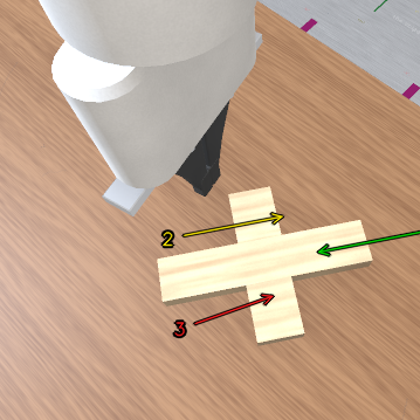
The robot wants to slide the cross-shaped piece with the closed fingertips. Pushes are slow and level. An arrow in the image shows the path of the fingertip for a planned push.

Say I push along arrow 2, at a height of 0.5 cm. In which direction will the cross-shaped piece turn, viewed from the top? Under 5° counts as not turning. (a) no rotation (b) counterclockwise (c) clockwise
c
